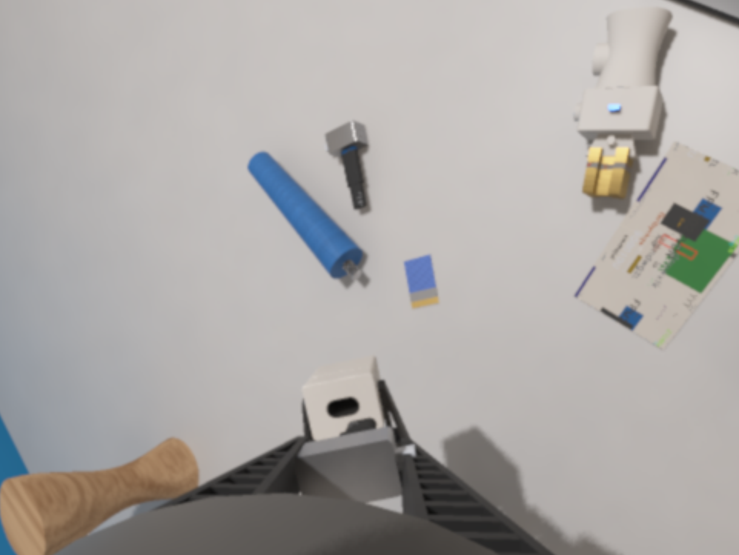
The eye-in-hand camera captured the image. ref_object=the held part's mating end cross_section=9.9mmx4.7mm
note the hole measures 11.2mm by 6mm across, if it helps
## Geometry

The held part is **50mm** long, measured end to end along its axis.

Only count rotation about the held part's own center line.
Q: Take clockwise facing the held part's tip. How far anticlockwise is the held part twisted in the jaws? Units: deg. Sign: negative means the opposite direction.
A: -14
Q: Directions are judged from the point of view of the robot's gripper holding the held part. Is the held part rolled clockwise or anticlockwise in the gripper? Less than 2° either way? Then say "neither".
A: Anticlockwise
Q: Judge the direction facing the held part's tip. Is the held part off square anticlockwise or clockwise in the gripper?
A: Clockwise
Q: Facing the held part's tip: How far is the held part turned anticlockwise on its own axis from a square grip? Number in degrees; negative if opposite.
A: -14
